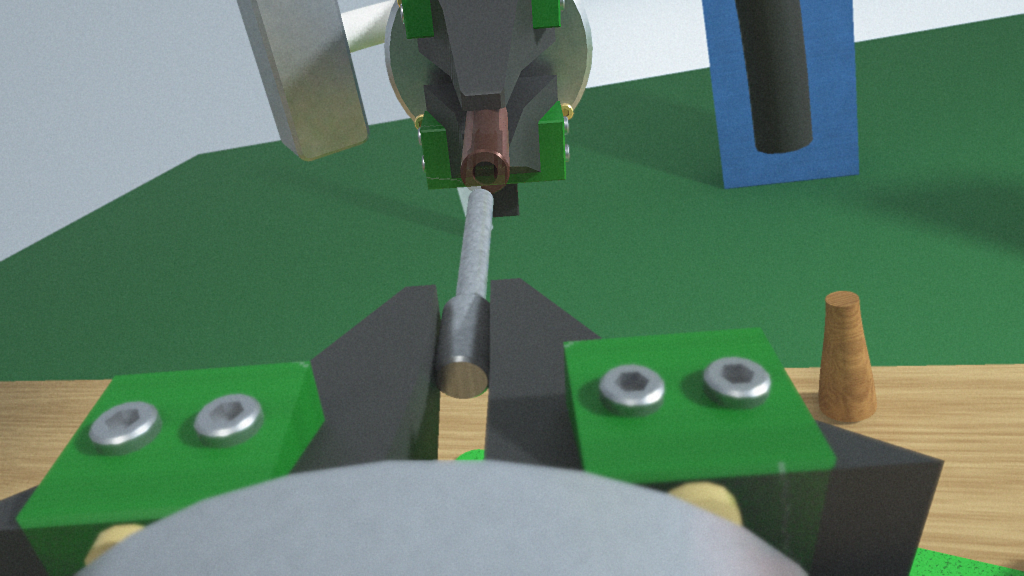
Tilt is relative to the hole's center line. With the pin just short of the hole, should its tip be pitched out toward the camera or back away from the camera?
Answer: Back away from the camera

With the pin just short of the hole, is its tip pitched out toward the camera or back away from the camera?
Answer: Out toward the camera

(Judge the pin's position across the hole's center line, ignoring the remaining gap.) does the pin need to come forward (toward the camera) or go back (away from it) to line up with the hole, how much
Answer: forward, 1.6 mm

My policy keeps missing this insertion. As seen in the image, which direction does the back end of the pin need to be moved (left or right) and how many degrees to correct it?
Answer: Right, 2 degrees
